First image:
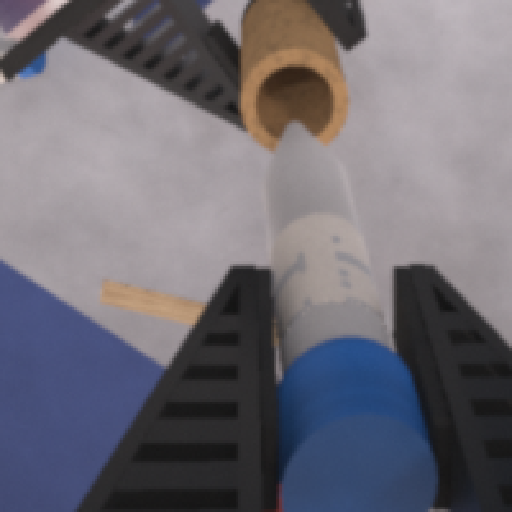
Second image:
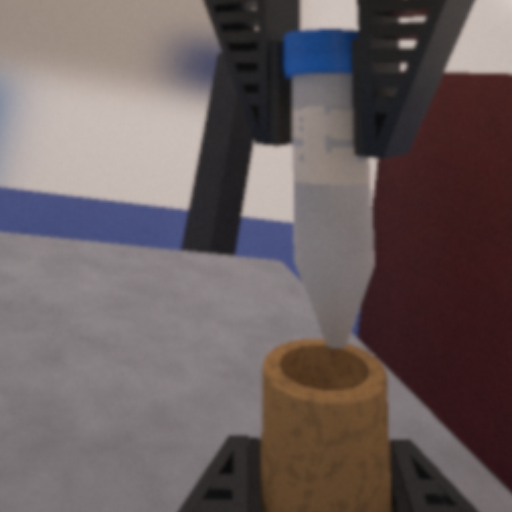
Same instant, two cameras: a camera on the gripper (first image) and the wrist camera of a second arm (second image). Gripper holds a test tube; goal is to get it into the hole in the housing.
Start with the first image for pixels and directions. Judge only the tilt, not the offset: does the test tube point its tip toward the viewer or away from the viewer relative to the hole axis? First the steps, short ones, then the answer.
If it were straight, the test tube would be seen about 34° from end-on
It's seen about 38° from end-on
Its back end leans 38 - 34 = 4° away from the viewer, so its tip points toward the viewer
So: Toward
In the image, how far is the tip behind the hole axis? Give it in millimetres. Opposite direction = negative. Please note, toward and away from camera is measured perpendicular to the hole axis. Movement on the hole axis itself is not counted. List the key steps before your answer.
The first image: tip at (294, 131), hole at (294, 104)
The second image: tip at (336, 344), hole at (323, 366)
Let g be the gap along the axis, d the offset away from the first image's camera, and s the offset to the right in the first image
s ≈ -0.7 mm
In the first image it looks 4.8 mm out along the axis: 0.54 g + 0.84 d = 4.8
In the second image it looks 3.6 mm out along the axis: 0.91 g + 0.36 d + 0.18 s = 3.6
Solving: g = 2.5 mm, d = 4.1 mm
So: 4.1
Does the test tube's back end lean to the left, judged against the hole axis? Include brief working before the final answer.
Tip at (294, 131)
50 mm back along its center line: (341, 389)
If it were straight, that would be at (321, 372)
The difference has a component of 18.1 px to the right
At about 7.2 px/mm, that's 18.1 / 7.2 = 2.5 mm
Its back end leans asin(2.5 / 50) = 3° that way, so its tip points to the left
So: No
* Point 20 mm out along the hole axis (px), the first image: (303, 172)
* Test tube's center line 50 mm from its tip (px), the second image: (328, 85)
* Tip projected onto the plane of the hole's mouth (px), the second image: (336, 358)
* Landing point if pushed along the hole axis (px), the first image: (293, 123)
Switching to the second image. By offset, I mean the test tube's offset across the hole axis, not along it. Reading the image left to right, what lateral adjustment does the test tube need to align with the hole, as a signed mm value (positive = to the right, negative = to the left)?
-2.4 mm
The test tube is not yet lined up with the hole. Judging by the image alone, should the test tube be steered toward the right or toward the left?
Toward the left
